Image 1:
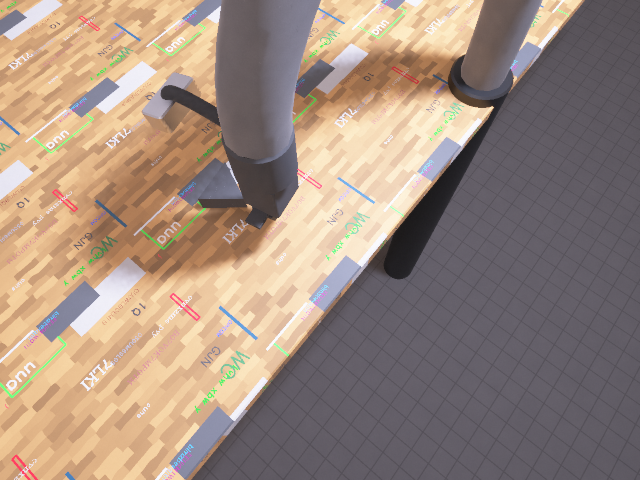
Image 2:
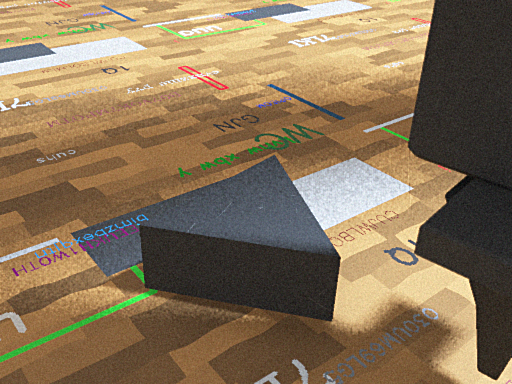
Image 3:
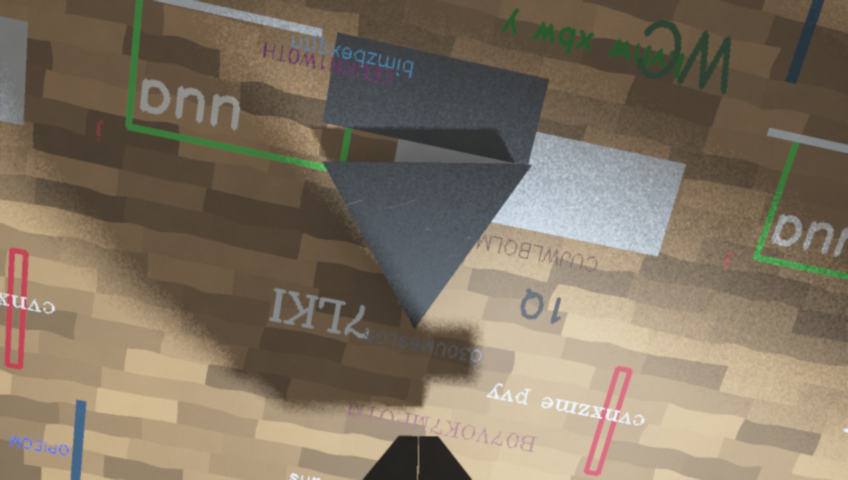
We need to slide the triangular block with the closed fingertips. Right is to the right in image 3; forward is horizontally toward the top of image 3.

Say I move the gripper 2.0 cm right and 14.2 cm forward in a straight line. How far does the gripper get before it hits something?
About 4.3 cm
